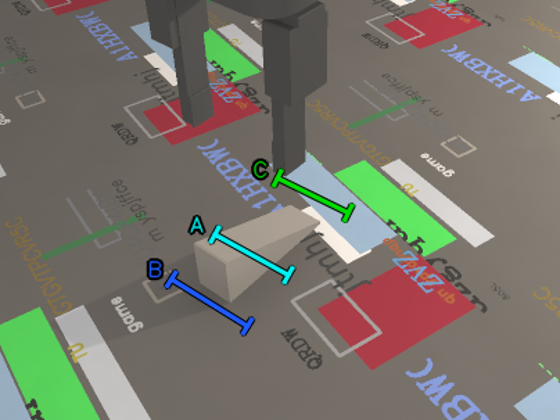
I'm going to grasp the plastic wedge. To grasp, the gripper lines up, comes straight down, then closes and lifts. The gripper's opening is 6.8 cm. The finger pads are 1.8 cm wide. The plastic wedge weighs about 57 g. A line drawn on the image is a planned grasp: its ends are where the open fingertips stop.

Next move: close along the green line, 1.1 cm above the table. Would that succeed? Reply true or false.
false
